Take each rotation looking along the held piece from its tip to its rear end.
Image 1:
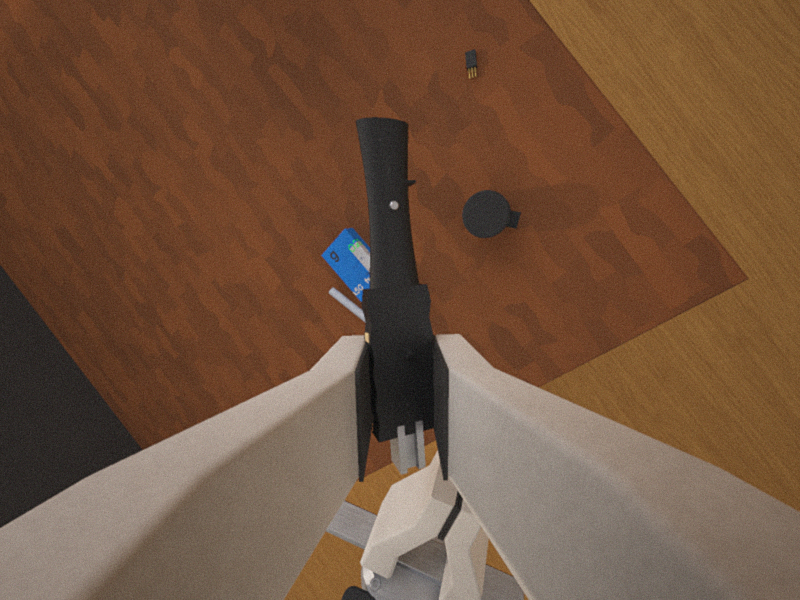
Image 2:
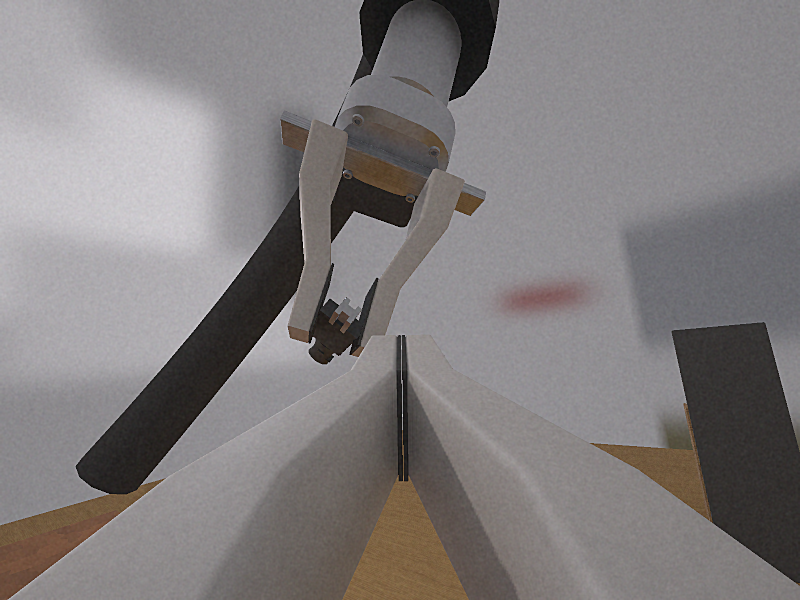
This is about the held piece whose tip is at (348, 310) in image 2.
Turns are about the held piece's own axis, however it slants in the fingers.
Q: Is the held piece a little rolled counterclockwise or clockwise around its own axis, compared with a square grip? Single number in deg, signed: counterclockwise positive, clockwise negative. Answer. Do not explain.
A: -21
